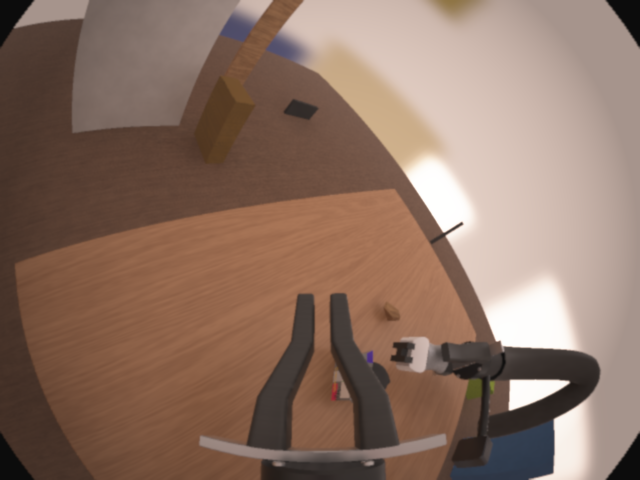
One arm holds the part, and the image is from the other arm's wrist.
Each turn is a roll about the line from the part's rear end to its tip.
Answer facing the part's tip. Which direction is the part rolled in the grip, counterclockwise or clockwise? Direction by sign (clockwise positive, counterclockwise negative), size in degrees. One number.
18
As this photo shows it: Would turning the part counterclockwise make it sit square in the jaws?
Yes
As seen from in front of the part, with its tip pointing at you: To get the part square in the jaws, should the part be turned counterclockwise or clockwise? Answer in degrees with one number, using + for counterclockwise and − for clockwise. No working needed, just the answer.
18
